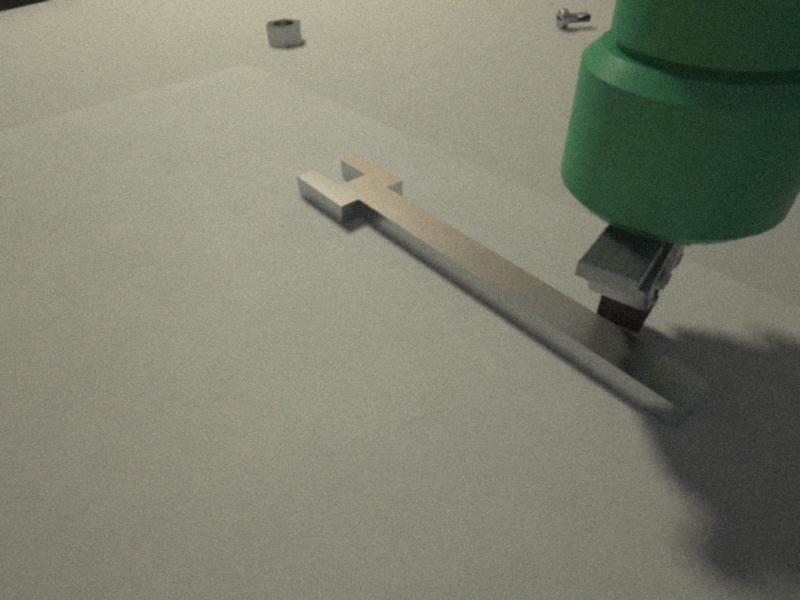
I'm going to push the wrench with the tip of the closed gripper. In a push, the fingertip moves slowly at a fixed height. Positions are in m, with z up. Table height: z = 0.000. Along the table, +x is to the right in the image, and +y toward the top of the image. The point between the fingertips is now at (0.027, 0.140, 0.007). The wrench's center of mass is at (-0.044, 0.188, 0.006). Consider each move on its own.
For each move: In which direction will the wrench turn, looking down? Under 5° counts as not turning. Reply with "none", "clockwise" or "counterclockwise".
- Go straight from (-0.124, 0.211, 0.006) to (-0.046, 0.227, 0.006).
clockwise
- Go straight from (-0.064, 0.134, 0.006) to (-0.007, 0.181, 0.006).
counterclockwise
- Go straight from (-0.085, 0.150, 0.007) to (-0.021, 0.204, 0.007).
counterclockwise
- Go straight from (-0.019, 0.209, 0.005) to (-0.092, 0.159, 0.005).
counterclockwise
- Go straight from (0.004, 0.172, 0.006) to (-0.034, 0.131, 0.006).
clockwise
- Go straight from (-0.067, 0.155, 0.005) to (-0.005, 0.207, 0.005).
counterclockwise
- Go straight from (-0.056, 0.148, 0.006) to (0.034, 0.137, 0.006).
counterclockwise
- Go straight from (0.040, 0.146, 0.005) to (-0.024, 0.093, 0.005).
clockwise
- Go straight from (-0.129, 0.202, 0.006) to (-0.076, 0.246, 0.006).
clockwise
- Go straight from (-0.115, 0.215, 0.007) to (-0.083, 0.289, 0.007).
clockwise
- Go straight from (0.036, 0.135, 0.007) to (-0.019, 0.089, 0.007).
clockwise
